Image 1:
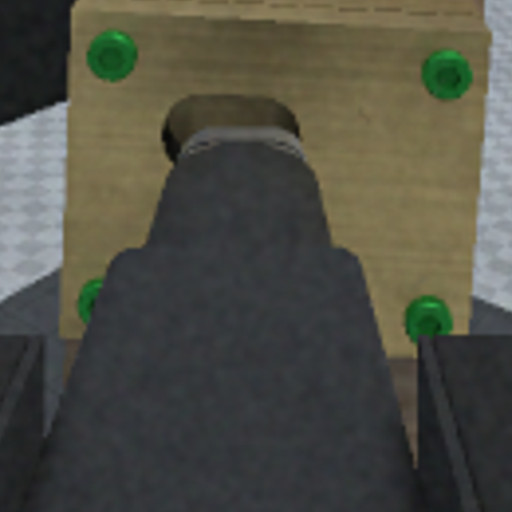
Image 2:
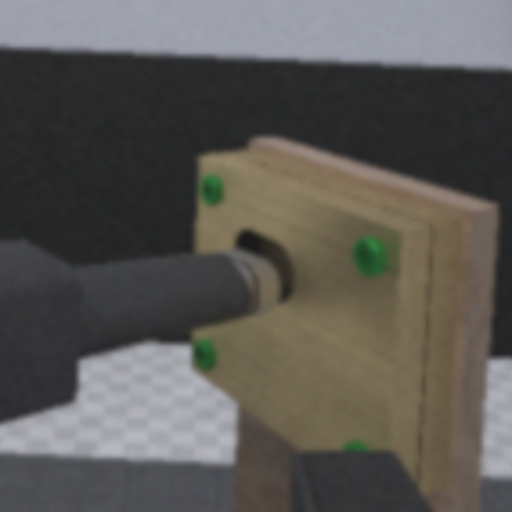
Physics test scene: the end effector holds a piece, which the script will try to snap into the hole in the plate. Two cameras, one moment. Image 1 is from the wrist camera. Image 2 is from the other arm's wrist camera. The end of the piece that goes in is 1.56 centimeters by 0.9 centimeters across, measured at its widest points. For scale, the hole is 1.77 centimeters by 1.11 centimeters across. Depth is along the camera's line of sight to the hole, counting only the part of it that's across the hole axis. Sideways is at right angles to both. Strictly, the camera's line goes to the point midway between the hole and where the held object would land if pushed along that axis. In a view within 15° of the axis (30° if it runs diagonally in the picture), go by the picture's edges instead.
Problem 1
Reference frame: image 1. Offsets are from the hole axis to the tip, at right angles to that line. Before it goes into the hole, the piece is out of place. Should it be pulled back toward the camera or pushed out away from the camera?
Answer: Pulled back

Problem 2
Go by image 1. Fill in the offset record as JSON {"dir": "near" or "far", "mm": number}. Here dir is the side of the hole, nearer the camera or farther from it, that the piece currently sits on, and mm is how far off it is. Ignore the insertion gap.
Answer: {"dir": "far", "mm": 1.4}

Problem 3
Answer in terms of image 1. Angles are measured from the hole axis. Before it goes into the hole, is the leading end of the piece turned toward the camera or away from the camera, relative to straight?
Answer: away

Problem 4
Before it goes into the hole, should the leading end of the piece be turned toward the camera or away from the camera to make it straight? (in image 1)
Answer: toward

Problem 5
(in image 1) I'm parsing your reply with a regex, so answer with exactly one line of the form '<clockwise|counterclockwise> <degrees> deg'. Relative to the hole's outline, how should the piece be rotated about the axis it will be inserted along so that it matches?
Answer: clockwise 3 deg

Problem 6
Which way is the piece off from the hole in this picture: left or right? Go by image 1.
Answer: right

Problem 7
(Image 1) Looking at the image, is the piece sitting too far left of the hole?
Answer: No

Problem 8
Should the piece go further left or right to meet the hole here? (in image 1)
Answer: left
